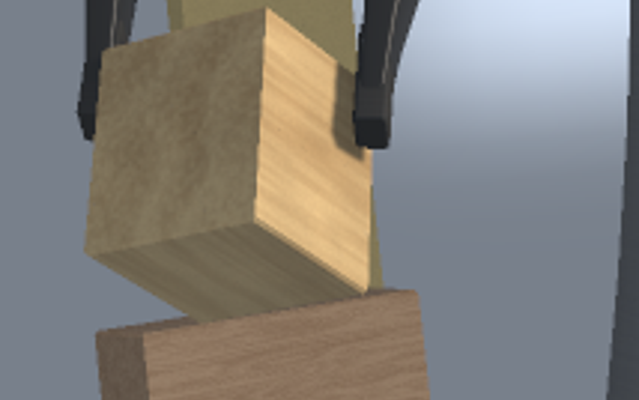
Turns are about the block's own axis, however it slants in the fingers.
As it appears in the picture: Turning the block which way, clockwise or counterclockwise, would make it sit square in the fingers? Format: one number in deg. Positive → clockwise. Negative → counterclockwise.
+27
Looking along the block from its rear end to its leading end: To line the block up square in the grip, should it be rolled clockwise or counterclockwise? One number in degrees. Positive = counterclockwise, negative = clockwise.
+27
